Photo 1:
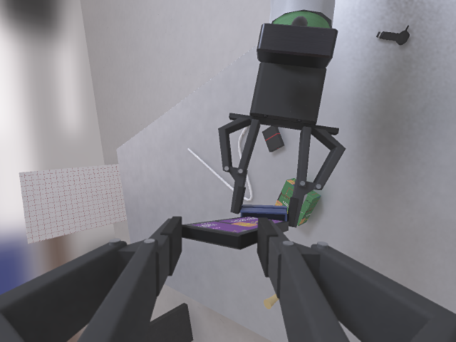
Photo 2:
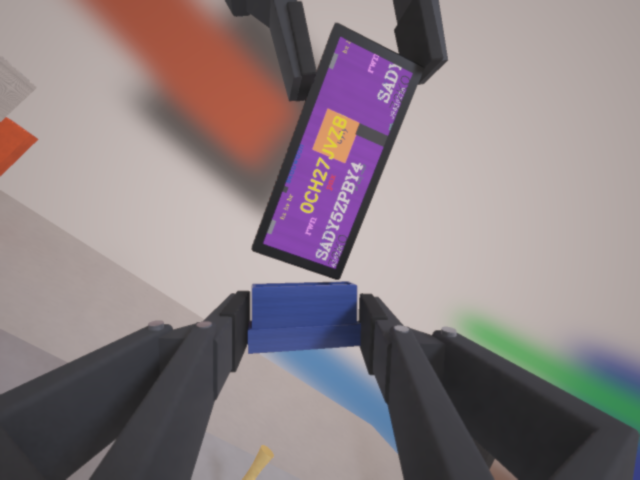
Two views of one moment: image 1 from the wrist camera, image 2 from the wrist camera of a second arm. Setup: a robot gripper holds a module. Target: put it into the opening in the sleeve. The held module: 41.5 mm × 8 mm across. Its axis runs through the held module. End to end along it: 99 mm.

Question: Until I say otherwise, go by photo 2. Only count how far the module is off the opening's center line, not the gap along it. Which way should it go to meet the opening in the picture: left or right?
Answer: Right
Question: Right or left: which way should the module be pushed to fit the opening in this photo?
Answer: It should be pushed to the right.
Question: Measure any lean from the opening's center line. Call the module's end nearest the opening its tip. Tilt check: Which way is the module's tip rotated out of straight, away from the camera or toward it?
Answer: The tip is rotated 6.7° away from the camera.
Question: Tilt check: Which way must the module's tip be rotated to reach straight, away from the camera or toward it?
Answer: The tip must be rotated 6.7° toward the camera.
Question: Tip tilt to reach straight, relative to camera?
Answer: 6.7° toward the camera.
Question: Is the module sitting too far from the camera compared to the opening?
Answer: Yes
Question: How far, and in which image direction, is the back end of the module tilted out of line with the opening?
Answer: 20.7° to the right
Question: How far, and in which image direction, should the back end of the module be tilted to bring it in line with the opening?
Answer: 20.7° to the left
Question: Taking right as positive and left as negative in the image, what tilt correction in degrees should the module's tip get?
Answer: 20.7°
